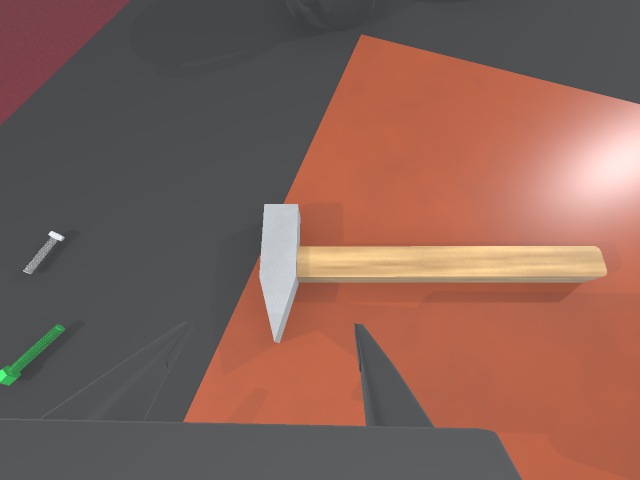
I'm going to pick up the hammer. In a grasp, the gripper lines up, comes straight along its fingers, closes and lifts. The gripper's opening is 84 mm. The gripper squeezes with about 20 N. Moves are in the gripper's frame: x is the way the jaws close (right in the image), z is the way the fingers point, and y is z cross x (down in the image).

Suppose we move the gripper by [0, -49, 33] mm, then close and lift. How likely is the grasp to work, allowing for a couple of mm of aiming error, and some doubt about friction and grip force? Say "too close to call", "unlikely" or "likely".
unlikely
